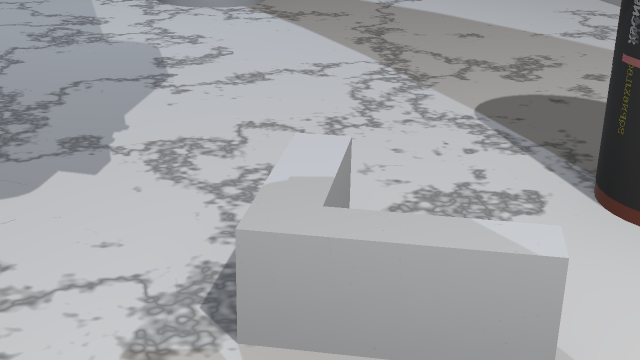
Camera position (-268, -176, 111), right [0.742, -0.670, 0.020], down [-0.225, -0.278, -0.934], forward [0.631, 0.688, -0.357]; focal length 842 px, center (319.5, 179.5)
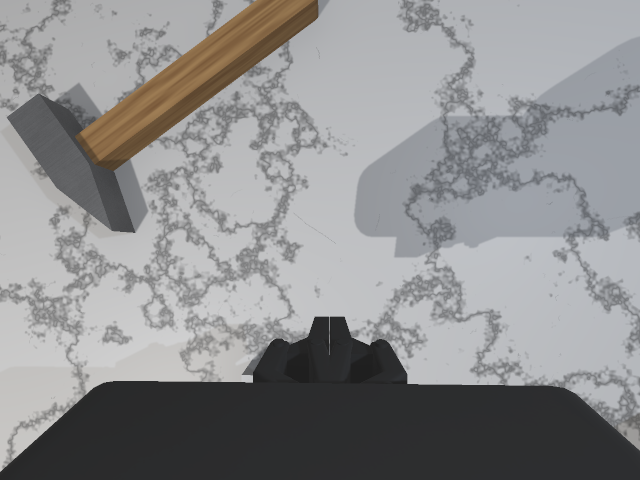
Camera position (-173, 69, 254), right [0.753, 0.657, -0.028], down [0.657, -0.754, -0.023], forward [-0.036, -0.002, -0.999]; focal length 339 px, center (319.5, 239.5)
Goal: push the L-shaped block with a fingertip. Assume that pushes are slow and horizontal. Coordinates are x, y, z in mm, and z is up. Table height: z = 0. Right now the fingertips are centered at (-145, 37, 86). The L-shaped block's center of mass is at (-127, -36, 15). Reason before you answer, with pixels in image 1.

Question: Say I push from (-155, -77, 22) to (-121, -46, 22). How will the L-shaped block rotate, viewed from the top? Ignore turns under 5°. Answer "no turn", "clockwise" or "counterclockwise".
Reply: Center of mass: (354, 251)
Path: (397, 327) to (398, 236)
Looking along the push, its line passes 11 mm right of the center of mass.
Pushing on the right turns it counterclockwise.
Answer: counterclockwise
